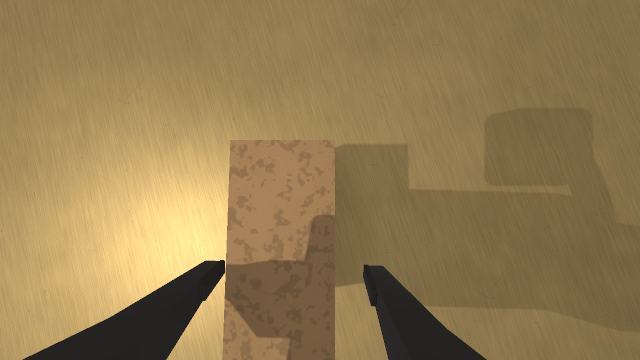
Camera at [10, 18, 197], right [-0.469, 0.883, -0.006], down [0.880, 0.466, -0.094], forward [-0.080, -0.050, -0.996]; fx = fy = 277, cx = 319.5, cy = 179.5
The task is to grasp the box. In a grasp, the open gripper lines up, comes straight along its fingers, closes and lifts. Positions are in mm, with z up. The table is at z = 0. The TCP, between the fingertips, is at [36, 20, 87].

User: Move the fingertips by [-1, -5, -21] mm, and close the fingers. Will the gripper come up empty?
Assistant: No

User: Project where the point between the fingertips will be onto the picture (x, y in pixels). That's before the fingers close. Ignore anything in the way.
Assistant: [289, 251]

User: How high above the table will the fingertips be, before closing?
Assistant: 66 mm
